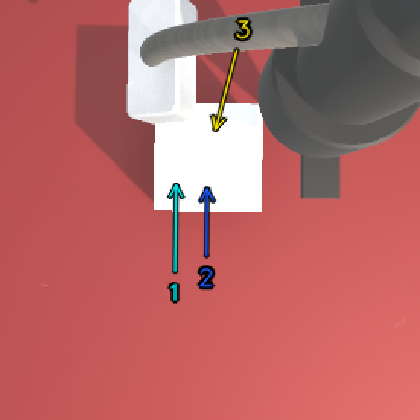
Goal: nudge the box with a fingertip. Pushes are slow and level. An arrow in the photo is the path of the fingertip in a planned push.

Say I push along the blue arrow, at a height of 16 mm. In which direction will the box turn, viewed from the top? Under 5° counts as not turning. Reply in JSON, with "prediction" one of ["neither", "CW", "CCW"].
{"prediction": "neither"}

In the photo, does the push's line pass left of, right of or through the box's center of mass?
Through it

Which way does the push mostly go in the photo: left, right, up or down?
up

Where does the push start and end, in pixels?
From [206, 255] to [207, 188]
